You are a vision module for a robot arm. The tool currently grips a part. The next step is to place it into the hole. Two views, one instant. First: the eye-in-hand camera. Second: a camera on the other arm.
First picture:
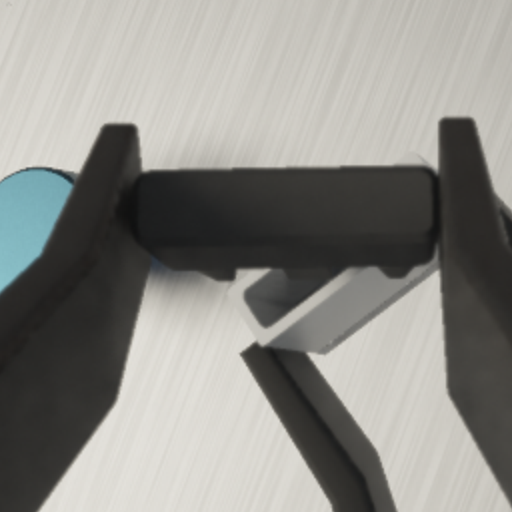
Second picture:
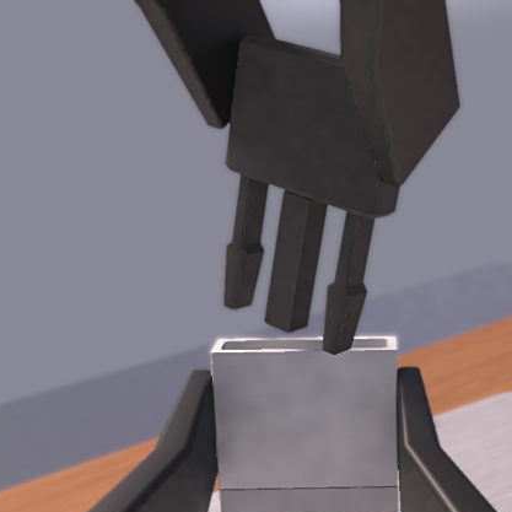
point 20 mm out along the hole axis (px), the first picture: x=297, y=230
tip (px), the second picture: x=285, y=326

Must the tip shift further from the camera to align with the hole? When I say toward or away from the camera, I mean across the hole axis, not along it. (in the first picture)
no

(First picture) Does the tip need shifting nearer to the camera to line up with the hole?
yes
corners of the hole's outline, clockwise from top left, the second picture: x=225, y=340, x=388, y=338, x=388, y=347, x=219, y=350

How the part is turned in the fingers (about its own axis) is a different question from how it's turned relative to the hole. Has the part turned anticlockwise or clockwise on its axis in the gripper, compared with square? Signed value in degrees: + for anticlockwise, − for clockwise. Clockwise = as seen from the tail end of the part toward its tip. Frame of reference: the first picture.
0
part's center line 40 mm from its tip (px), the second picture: x=319, y=110

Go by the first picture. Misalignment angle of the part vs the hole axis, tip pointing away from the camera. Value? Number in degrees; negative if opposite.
12

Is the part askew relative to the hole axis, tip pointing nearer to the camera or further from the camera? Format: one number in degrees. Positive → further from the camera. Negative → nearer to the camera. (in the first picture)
12
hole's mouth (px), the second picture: x=305, y=344
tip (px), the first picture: x=310, y=259

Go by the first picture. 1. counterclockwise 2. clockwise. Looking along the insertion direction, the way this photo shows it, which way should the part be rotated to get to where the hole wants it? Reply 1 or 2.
1

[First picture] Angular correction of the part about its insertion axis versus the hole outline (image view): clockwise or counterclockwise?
counterclockwise
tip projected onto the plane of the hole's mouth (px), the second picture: x=286, y=344
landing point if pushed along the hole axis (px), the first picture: x=317, y=262
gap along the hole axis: 3 mm
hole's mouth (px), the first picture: x=337, y=247
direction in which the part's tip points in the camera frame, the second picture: [-0.18, 0.92, 0.35]
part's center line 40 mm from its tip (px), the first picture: x=291, y=217
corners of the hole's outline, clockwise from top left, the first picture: x=239, y=293, x=410, y=163, x=437, y=200, x=264, y=332

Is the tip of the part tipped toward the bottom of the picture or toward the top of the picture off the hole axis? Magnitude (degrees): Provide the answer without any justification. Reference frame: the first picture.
down, 6 degrees

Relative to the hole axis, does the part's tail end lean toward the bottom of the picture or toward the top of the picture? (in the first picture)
up

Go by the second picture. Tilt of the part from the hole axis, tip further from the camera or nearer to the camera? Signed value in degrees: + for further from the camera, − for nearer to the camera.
8

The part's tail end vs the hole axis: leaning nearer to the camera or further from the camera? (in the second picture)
nearer
